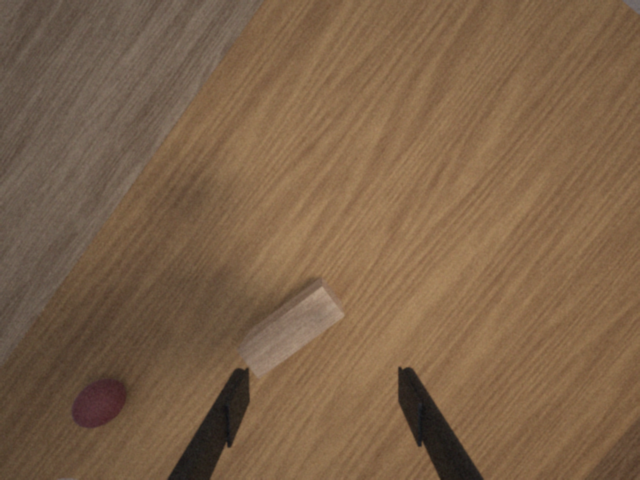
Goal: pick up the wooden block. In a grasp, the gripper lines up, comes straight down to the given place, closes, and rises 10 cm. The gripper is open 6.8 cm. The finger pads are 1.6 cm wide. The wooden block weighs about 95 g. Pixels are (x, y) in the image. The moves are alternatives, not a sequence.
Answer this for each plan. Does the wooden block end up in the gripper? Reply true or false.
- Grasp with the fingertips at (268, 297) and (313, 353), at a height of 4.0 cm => true
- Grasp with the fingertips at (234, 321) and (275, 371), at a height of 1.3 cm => true
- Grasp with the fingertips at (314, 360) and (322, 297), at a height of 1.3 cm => false
